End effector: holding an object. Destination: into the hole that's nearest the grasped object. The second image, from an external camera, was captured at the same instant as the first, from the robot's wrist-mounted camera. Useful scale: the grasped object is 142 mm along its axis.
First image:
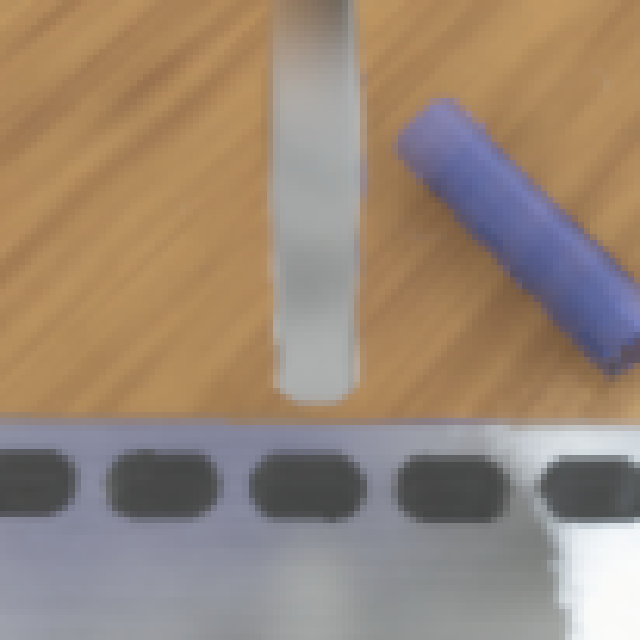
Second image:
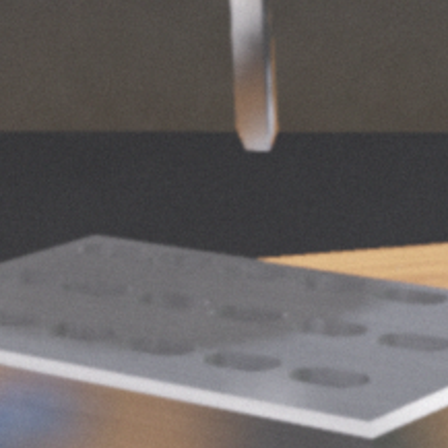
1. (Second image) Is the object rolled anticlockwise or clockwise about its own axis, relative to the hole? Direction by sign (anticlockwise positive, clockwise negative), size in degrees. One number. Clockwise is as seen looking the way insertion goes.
0.0
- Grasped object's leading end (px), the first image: [316, 396]
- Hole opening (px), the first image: [307, 486]
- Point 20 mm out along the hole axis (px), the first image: [307, 421]
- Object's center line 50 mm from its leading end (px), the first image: [314, 171]
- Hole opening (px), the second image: [254, 272]
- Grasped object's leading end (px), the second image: [257, 149]
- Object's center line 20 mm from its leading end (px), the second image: [252, 45]
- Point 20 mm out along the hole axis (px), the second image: [250, 172]
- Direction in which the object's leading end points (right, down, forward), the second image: [0.04, 0.94, 0.33]
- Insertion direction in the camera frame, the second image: [0.04, 0.94, 0.34]
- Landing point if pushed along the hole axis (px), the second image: [262, 271]
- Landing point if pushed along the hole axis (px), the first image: [315, 476]
